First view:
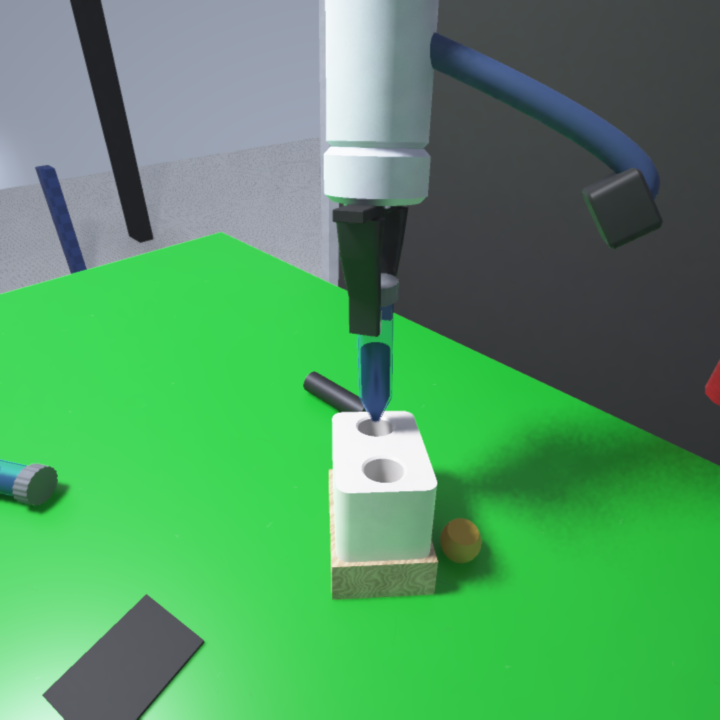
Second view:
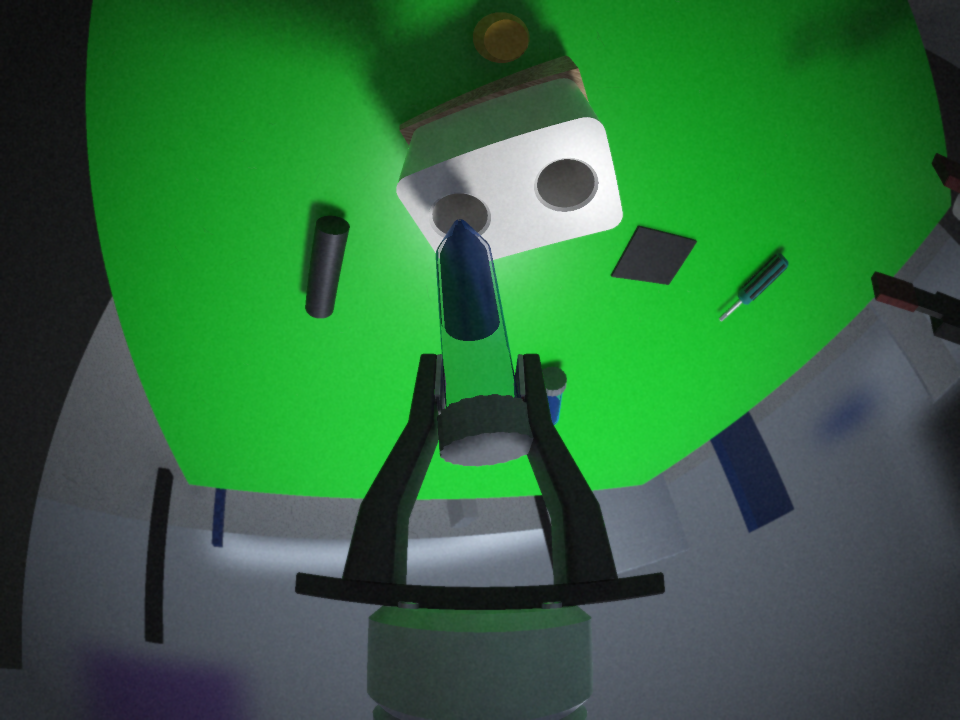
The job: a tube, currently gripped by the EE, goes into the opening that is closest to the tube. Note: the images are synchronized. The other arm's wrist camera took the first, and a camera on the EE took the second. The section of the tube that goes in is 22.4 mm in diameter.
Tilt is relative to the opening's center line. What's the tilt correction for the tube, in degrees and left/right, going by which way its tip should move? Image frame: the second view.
6.3° right

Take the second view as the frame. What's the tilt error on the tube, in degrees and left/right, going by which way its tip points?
6.3° left

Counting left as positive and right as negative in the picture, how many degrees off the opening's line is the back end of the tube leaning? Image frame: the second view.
-6.3°
